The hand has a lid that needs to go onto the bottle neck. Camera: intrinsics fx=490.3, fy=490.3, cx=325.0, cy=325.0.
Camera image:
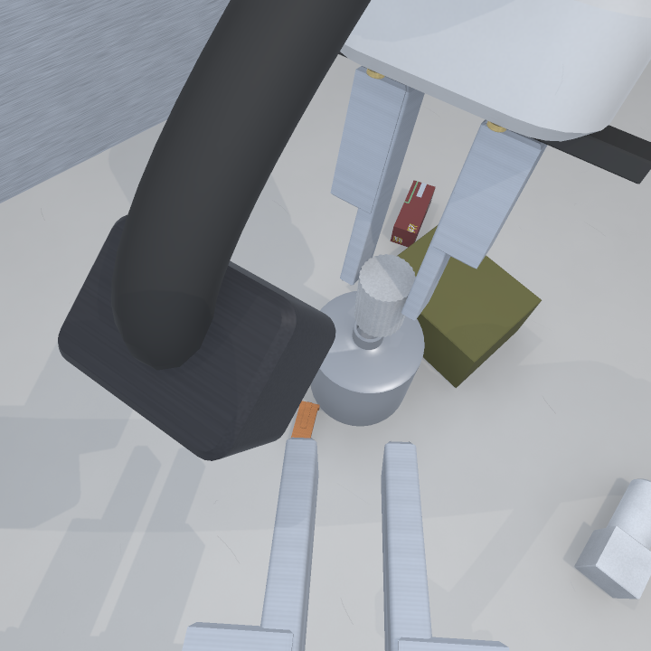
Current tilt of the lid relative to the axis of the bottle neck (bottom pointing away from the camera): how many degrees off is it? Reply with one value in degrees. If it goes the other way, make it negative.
1
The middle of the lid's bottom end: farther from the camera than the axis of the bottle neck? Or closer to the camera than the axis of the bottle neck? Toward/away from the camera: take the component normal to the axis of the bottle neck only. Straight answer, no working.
Closer
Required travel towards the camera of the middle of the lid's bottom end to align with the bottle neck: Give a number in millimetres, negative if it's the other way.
-8.8
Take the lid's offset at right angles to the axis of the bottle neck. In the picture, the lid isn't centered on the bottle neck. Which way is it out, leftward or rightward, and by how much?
Rightward, 3.0 mm
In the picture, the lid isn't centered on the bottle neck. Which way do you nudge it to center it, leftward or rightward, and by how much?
Leftward, 3.0 mm
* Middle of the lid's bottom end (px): [379, 315]
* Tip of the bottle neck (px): [369, 327]
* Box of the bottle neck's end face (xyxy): [353, 313, 385, 341]
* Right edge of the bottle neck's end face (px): [385, 331]
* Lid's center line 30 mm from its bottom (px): [387, 278]
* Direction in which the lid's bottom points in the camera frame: [-0.01, 0.46, 0.89]
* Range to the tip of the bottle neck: 24.7 cm
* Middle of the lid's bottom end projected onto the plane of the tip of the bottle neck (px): [371, 343]
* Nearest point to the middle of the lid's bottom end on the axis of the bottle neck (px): [376, 297]
